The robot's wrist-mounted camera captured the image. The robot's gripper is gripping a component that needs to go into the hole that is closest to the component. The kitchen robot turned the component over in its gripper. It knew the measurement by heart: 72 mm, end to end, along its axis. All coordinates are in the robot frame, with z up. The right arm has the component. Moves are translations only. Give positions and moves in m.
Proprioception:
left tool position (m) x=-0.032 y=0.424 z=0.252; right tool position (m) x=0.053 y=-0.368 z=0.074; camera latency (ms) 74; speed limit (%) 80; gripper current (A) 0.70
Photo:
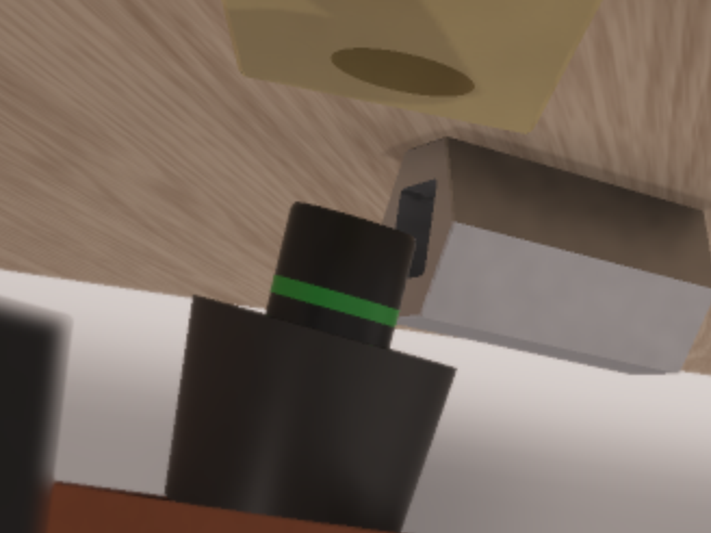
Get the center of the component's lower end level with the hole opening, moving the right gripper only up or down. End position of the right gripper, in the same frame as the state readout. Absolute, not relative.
x=0.053 y=-0.368 z=0.061
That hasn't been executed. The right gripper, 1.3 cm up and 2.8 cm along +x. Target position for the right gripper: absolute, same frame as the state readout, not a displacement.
x=0.081 y=-0.368 z=0.087
